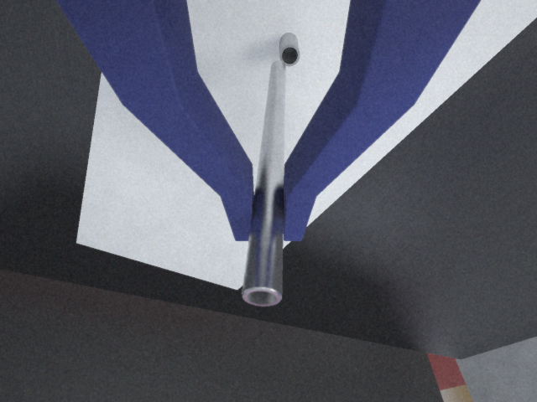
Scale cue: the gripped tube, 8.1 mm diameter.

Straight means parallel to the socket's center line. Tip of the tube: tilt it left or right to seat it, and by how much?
Left by 2°

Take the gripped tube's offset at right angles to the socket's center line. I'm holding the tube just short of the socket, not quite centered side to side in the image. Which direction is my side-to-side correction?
Rightward.

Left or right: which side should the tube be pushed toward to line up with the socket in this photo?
right

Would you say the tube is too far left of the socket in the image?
Yes
